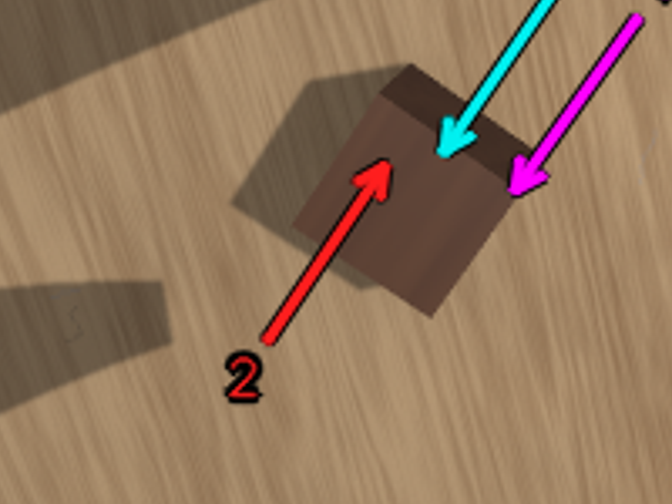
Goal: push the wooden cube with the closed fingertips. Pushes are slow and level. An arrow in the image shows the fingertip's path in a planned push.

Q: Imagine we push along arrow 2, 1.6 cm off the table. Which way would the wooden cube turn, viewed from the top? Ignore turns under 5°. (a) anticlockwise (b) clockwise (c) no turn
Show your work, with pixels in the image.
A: The push goes from (268, 339) to (384, 166).
In the image, it goes mostly up.
The center of mass is at (420, 187).
The push's line passes left of the center of mass.
Pushing up, left of the center of mass, turns it clockwise.
Answer: b
